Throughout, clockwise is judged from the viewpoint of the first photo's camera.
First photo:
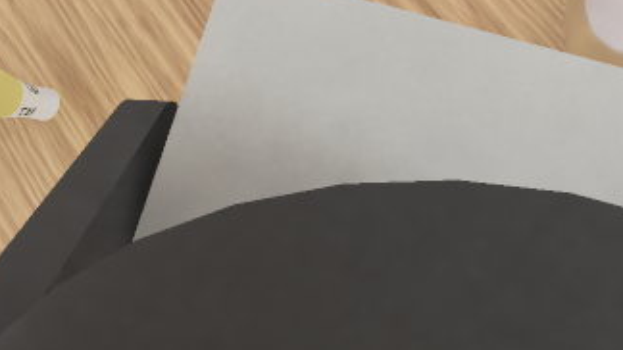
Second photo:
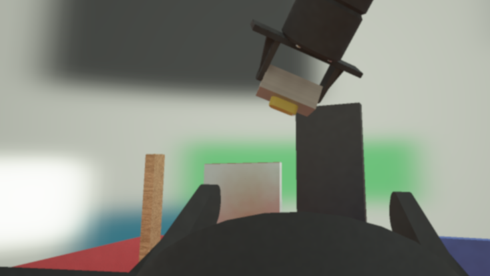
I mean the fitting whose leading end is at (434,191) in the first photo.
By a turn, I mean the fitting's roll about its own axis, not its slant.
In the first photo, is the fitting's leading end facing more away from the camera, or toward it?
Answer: Away
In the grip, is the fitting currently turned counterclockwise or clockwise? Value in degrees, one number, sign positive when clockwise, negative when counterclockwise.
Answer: +12
